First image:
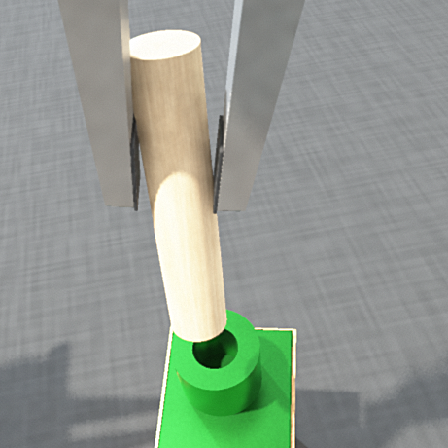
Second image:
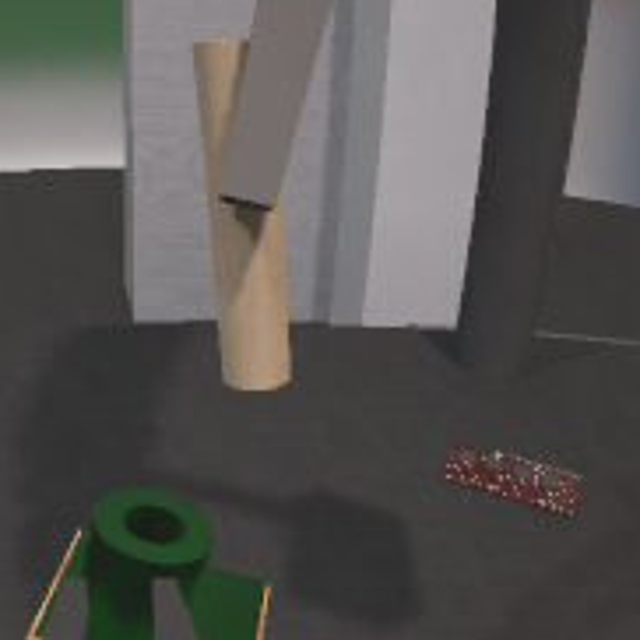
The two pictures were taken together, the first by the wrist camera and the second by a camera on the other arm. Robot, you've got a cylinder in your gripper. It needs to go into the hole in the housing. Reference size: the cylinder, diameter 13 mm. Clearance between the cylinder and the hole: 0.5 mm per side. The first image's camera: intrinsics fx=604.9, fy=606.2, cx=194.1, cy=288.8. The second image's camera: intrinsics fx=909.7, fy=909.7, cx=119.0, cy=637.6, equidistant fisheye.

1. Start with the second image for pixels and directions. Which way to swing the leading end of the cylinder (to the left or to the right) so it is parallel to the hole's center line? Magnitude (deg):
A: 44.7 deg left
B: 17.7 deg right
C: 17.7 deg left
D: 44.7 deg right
C
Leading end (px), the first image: [199, 321]
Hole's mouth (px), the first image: [215, 347]
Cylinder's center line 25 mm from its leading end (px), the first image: [187, 235]
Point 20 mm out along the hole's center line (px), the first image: [208, 316]
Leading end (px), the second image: [256, 376]
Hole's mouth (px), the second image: [154, 524]
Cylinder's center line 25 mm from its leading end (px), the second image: [248, 252]
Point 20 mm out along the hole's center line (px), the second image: [174, 446]
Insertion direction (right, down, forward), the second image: [-0.18, 0.72, 0.67]
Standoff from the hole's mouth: 39.6 mm
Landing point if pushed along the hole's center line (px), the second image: [208, 537]
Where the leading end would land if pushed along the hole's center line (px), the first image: [214, 385]

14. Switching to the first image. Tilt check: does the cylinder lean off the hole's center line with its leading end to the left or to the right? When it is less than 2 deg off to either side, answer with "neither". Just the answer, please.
Left
